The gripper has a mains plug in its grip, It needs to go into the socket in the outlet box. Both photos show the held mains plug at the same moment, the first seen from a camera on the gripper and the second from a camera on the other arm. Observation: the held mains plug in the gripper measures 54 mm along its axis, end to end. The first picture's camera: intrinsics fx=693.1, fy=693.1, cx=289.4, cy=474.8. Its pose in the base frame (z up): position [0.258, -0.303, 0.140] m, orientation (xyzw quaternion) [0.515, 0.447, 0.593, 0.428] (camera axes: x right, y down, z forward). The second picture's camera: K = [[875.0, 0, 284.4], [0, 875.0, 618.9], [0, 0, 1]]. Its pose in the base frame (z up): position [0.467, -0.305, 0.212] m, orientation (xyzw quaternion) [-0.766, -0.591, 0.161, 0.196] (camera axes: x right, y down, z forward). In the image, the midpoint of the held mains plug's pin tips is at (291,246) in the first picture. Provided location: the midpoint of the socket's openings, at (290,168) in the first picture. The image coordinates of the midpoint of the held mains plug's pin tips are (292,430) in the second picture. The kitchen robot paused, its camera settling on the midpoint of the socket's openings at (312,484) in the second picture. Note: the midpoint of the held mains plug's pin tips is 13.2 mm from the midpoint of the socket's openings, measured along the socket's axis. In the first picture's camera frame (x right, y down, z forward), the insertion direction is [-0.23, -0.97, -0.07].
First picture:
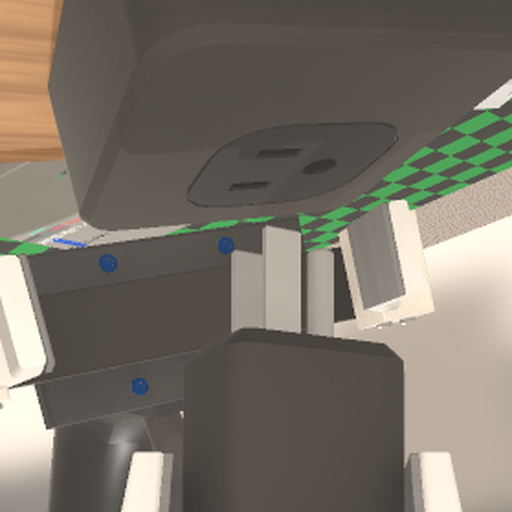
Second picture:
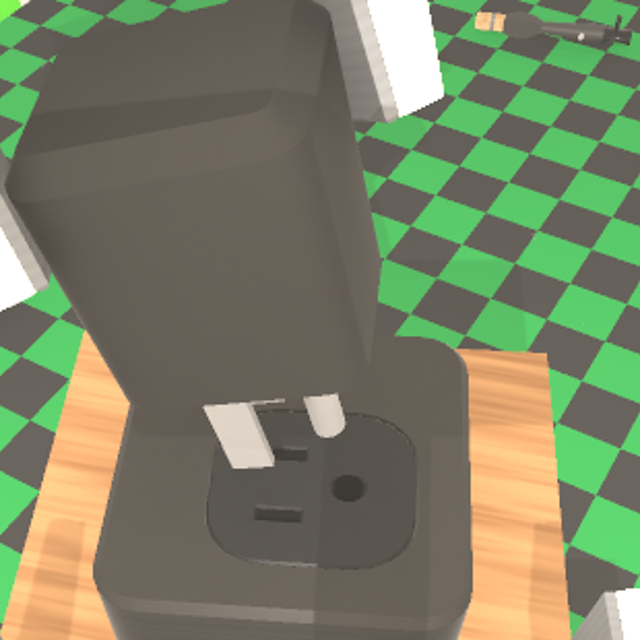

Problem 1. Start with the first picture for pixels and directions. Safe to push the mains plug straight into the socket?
Not yet. Tilt the mains plug's tail end 13 degrees right and 7 degrees away from the camera, pivoting on its tip. Roll it 3 degrees counterclockwise, as seen from its tail end. Shift the mains plug 0.0029 m right and 0.0014 m away from the camera. Then guide it straight in.
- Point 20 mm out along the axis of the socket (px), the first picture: (316,282)
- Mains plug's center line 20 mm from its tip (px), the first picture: (291,360)
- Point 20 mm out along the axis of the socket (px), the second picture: (314,398)
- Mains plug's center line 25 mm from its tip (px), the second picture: (243,300)
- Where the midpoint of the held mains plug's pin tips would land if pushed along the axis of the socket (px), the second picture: (293,484)
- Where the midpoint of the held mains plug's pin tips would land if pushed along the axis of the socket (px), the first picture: (273,170)
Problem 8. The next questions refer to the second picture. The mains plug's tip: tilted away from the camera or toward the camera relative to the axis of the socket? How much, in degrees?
0 degrees
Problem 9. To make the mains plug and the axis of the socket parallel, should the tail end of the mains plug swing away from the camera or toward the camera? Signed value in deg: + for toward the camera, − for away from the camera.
0
